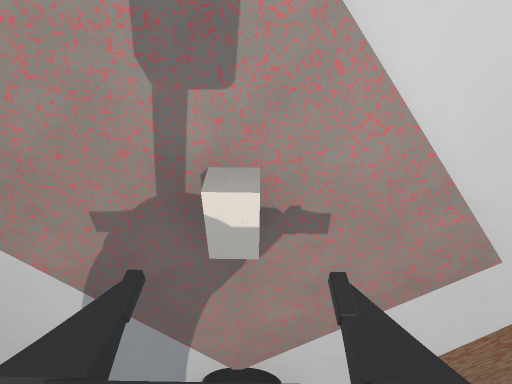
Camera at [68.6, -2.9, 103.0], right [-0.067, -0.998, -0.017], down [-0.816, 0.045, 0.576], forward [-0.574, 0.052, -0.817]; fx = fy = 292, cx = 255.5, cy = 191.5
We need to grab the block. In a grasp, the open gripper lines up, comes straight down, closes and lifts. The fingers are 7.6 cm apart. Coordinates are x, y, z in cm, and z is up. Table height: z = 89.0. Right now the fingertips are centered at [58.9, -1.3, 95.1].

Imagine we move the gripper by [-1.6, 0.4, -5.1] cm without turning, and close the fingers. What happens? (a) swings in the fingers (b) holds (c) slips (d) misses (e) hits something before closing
b

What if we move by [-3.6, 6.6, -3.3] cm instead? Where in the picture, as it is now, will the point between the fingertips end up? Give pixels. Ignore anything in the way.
[135, 272]

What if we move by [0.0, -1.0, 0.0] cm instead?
[259, 274]
